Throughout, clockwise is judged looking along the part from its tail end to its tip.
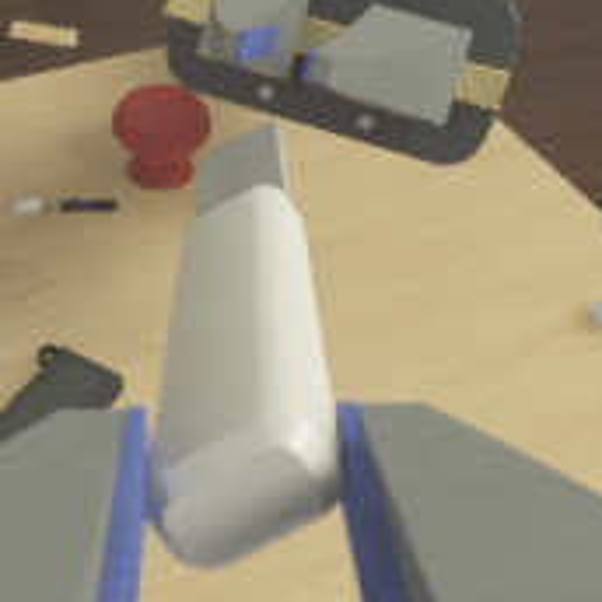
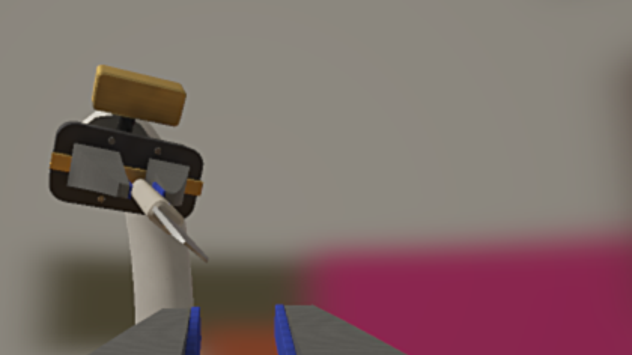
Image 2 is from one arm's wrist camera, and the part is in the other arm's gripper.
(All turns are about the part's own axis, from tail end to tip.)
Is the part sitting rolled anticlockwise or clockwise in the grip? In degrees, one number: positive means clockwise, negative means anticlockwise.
-30.3
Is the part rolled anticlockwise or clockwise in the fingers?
anticlockwise
